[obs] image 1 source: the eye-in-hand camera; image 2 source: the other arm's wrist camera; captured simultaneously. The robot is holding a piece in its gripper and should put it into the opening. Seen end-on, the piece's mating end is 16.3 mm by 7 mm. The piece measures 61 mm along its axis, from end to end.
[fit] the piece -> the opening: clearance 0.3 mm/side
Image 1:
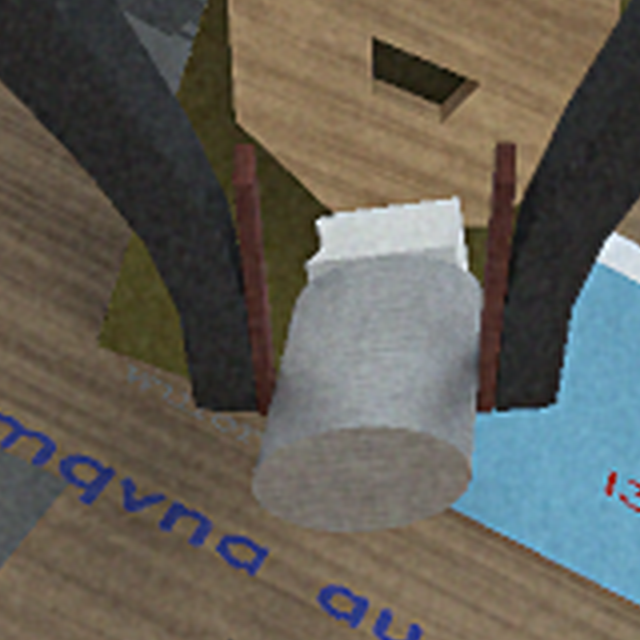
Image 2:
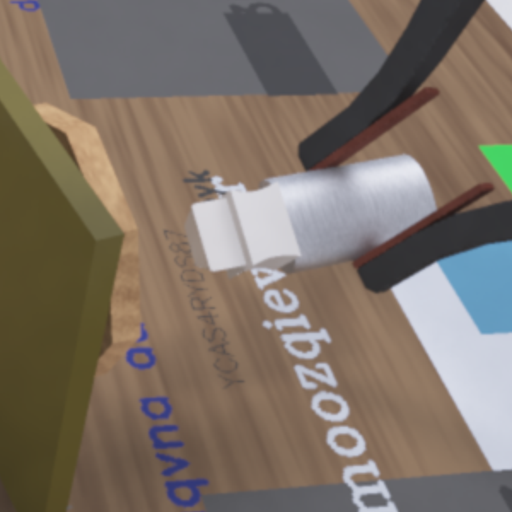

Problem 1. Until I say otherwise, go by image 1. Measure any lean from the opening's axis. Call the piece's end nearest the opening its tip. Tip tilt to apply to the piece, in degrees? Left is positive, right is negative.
+3°
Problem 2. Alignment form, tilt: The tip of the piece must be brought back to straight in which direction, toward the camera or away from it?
The tip must be brought back 2° toward the camera.
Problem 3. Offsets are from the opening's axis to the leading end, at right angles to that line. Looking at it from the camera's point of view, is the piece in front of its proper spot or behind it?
behind
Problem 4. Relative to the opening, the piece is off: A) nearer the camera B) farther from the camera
B
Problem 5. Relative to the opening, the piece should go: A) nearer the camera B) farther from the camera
A
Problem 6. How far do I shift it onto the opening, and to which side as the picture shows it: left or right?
2.1 mm to the right
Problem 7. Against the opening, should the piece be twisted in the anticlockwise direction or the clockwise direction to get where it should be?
clockwise
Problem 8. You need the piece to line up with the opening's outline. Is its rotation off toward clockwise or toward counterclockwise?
It's off toward counterclockwise.
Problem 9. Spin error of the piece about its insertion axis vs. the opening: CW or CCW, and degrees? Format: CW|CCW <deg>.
CCW 31
